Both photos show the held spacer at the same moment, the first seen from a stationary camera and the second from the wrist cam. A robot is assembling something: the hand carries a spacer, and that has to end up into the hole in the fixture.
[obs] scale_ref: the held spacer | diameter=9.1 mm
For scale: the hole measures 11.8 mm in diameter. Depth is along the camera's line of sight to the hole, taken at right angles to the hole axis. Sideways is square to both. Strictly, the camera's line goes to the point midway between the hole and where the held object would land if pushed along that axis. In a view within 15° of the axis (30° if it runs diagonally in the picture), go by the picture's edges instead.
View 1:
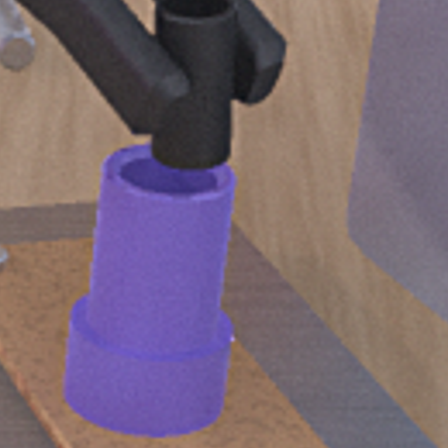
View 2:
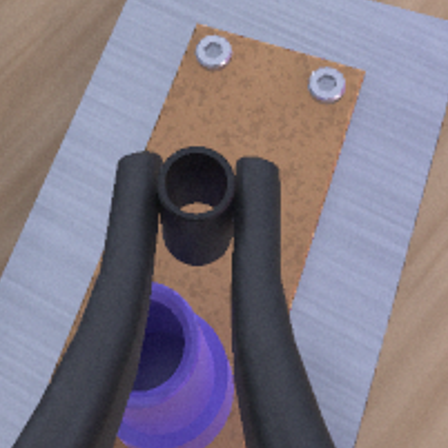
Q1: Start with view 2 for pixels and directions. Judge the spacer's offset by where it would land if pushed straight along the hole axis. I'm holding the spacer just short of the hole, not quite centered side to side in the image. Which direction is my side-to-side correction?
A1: Leftward.
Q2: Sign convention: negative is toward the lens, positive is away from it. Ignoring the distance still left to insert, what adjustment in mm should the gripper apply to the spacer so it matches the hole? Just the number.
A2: -6.9
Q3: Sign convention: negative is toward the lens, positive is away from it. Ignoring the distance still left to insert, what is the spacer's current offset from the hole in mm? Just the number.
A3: 6.9
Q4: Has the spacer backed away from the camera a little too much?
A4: Yes
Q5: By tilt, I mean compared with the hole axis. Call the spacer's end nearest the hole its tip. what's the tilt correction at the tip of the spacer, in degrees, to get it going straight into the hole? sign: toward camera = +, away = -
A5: +3°
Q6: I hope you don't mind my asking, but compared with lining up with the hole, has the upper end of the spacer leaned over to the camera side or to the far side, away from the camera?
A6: Camera side
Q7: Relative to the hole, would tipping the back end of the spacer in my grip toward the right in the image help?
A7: No
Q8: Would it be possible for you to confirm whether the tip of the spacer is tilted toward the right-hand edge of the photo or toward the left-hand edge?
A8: It is tilted toward the left-hand edge.
